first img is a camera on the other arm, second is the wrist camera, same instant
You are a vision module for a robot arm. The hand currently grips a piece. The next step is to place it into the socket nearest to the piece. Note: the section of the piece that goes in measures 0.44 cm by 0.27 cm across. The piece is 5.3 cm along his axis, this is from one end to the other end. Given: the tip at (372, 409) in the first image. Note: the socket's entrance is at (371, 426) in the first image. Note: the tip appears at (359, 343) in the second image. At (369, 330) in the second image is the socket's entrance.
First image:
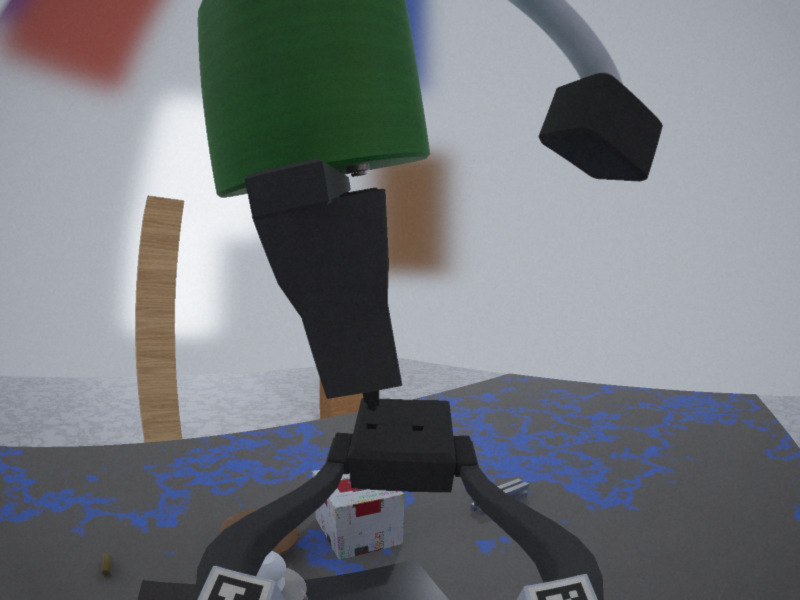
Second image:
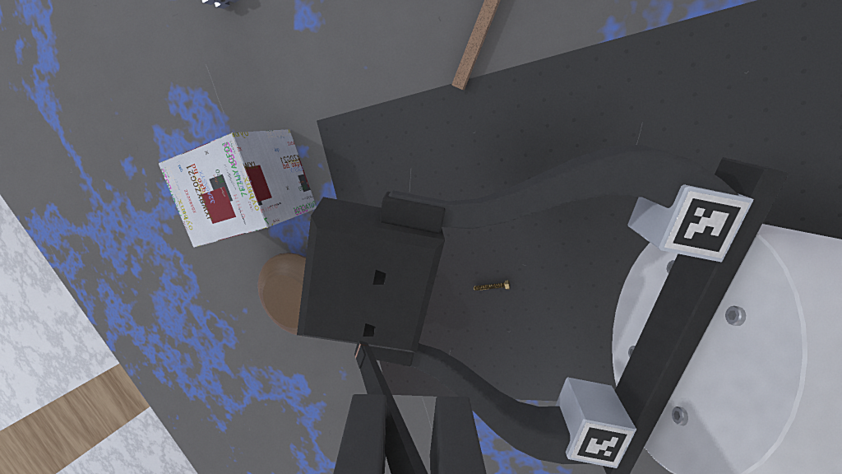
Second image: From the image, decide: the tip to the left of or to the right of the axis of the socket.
Left
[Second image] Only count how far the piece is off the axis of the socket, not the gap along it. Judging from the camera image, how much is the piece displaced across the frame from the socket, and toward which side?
2.2 mm toward the left
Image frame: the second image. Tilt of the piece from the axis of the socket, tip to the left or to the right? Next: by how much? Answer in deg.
Left, 19°
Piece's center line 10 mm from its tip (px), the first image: (371, 394)
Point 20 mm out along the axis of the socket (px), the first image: (369, 383)
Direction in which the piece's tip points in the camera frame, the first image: [-0.03, 0.77, 0.63]
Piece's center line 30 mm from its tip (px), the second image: (392, 432)
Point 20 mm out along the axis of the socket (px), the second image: (363, 379)
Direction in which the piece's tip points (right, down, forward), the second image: [-0.36, -0.40, 0.85]
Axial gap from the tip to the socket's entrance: 6.7 mm
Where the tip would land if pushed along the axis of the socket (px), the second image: (361, 328)
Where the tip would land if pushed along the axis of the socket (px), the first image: (373, 422)
